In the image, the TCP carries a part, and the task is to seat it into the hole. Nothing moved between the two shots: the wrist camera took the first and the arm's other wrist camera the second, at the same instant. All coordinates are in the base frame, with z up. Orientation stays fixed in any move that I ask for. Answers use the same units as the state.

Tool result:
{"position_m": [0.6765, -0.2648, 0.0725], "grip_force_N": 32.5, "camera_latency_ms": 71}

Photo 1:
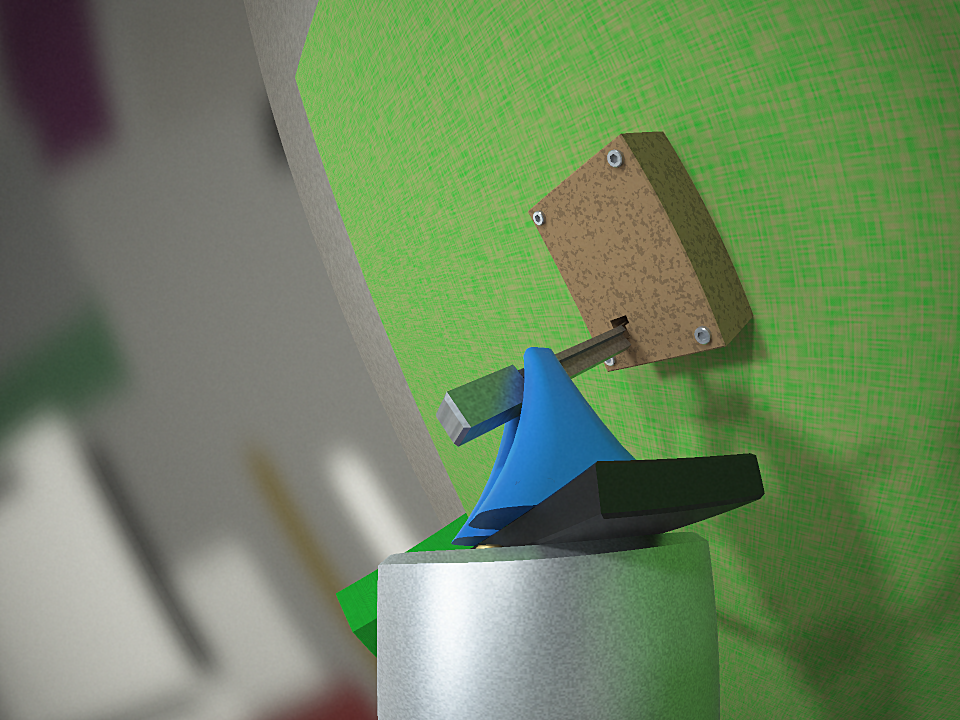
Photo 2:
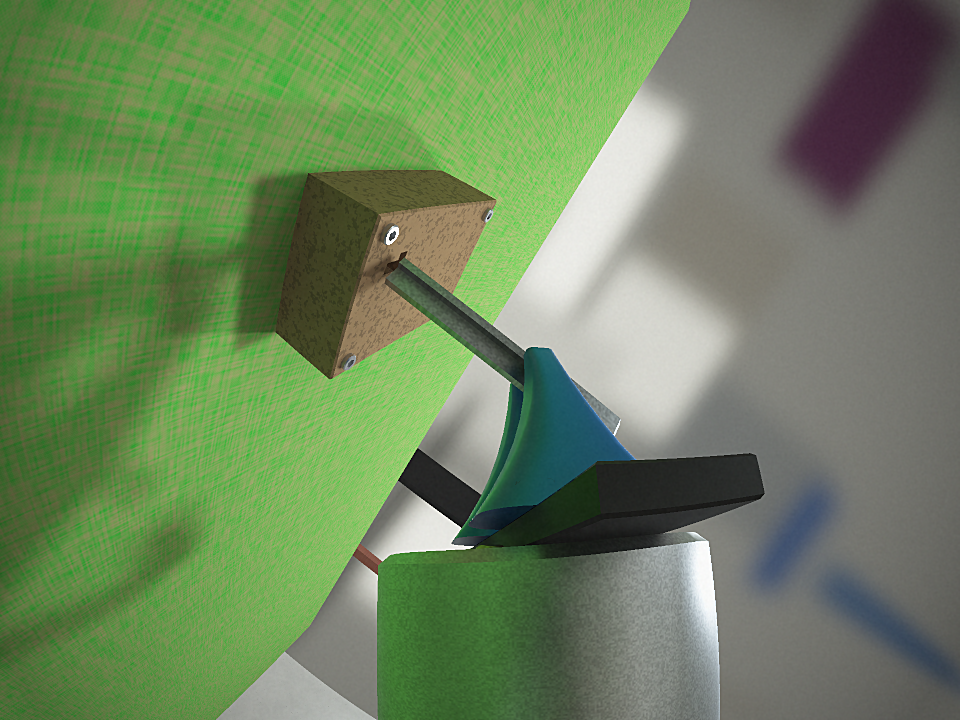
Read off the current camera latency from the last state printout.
71 ms
